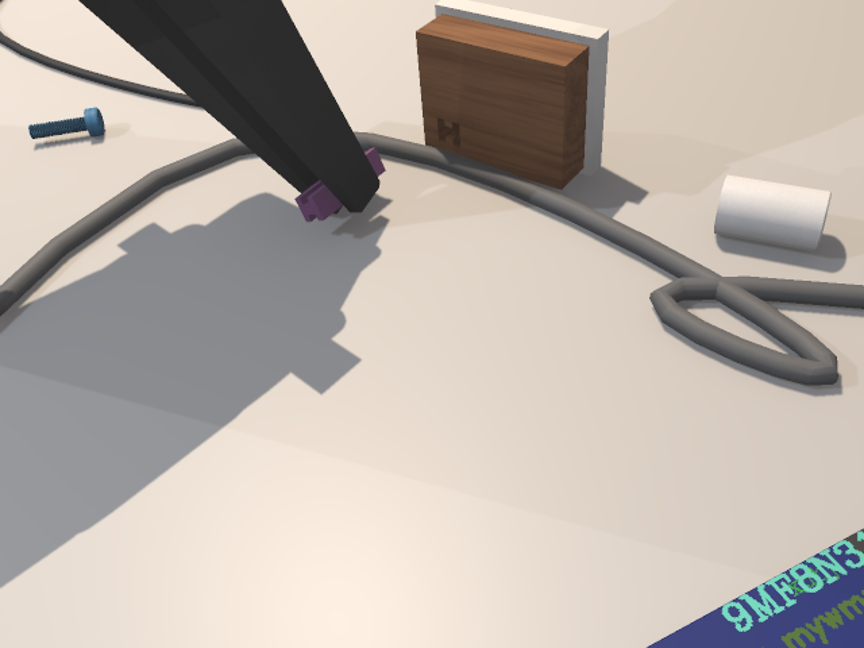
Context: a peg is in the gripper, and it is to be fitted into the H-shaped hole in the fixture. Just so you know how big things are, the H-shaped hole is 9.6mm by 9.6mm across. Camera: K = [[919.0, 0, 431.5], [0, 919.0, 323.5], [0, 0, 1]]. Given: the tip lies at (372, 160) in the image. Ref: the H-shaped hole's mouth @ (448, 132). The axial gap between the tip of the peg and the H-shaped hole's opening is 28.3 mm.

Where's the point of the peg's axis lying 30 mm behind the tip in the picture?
(317, 203)
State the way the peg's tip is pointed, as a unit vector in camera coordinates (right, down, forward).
[0.57, -0.58, 0.59]
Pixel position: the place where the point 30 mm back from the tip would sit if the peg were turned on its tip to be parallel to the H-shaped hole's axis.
(317, 203)
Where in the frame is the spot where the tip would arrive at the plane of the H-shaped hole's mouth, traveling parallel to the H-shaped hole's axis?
(418, 124)
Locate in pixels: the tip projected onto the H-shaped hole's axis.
(403, 170)
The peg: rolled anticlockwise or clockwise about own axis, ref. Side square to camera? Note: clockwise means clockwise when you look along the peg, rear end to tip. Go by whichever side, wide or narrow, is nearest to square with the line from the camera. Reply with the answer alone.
Clockwise
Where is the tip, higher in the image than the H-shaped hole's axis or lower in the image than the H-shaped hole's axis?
Higher
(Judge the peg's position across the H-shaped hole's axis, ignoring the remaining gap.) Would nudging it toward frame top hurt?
Yes
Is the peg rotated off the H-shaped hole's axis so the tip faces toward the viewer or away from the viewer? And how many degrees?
0°
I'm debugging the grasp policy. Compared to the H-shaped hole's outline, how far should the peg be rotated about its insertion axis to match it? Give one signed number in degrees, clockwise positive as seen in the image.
23°
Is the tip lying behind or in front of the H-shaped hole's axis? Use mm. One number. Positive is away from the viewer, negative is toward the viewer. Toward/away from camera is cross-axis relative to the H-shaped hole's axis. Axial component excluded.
9.9
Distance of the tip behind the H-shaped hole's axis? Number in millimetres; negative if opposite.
9.9
